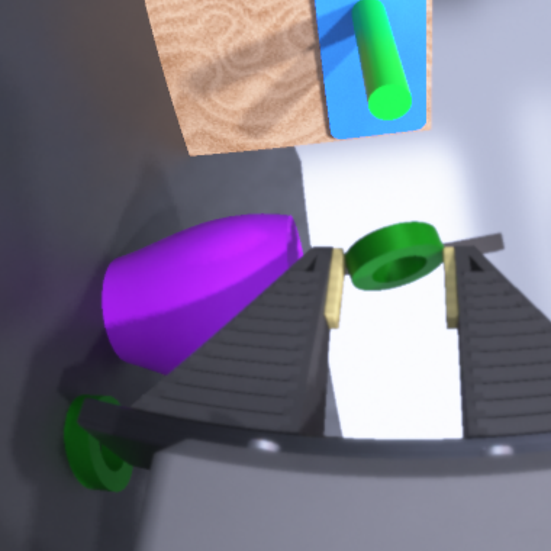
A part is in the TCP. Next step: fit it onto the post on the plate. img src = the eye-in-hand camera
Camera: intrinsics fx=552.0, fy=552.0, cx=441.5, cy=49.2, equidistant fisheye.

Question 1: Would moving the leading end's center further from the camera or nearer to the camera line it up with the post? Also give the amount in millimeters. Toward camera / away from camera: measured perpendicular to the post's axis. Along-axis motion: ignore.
Nearer, 7.1 mm
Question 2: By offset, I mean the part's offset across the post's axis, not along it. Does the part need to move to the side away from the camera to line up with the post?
No
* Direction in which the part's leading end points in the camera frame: [-0.35, -0.67, 0.66]
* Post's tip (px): (390,102)
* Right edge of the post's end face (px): (411,98)
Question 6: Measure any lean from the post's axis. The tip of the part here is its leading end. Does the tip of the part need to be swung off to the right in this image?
Yes.
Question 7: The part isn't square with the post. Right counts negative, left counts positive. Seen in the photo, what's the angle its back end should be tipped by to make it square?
6.7°
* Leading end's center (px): (391,245)
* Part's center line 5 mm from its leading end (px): (397,264)
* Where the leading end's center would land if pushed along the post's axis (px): (367,127)
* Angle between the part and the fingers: 23.9°
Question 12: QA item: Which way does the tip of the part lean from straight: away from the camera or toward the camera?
The tip leans 14.1° toward the camera.
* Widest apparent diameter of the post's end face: 45 px
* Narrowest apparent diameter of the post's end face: 35 px
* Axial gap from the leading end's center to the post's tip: 44.1 mm
